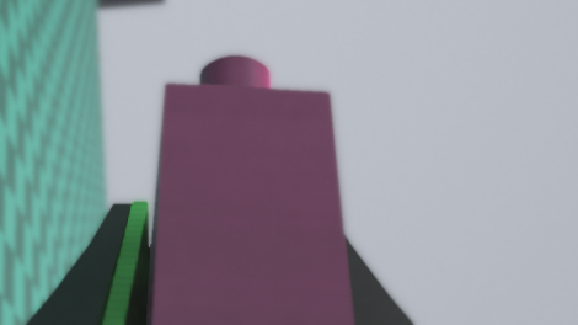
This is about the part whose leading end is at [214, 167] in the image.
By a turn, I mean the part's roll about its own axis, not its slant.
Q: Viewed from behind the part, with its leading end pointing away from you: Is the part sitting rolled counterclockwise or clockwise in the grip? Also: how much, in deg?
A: 6° clockwise

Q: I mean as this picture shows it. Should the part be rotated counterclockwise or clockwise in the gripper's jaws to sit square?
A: counterclockwise

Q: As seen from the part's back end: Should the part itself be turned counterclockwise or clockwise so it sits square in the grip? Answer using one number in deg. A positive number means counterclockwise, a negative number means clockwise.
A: 6
